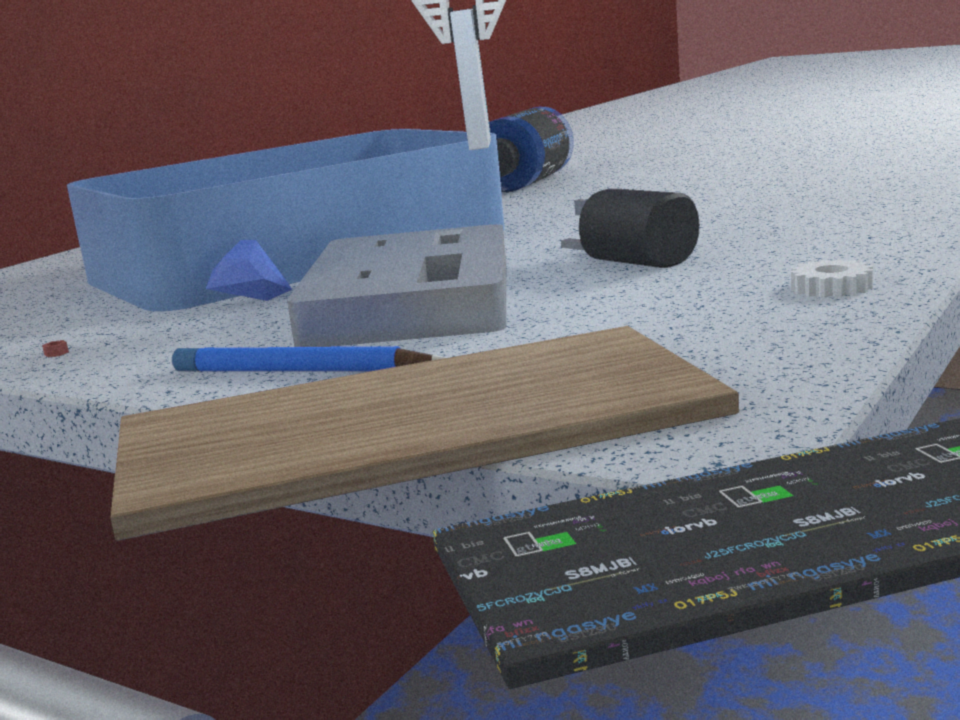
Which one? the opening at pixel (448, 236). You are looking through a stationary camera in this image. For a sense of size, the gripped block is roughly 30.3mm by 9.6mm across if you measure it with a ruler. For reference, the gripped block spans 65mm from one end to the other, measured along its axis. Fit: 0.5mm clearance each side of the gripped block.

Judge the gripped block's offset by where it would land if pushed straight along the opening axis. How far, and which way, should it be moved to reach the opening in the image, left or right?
21 mm left
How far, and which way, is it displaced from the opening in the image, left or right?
21 mm right
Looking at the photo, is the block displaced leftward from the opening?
No
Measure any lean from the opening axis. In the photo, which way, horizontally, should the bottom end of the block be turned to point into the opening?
Left
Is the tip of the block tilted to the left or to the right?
The tip is tilted to the right.
